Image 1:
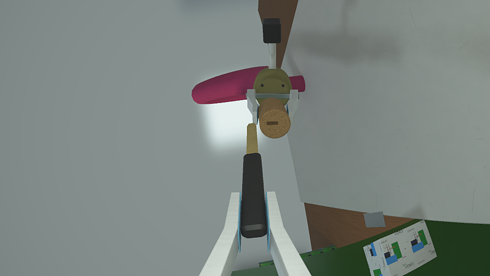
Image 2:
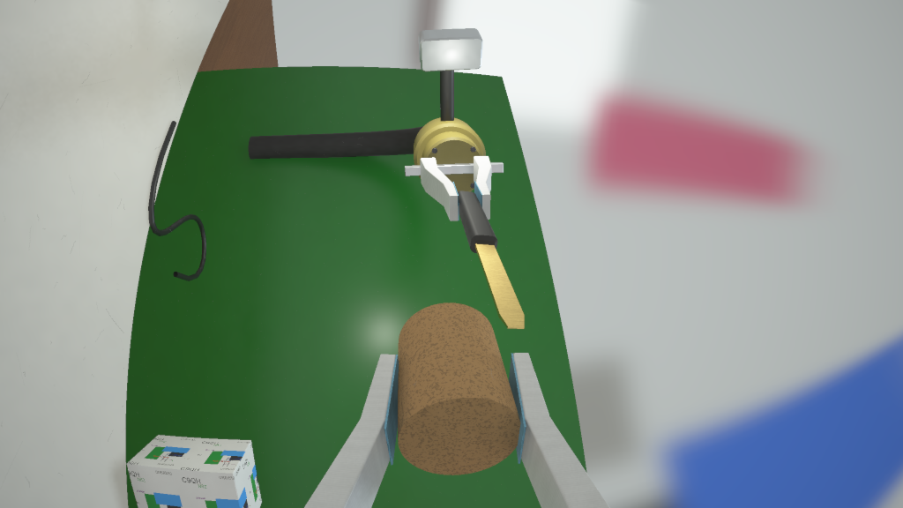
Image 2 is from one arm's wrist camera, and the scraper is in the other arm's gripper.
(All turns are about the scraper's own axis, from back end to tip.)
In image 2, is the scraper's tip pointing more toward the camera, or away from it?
Toward
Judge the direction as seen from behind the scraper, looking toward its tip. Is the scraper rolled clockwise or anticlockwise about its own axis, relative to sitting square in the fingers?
Anticlockwise
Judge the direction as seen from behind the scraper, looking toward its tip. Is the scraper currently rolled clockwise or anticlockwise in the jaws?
Anticlockwise
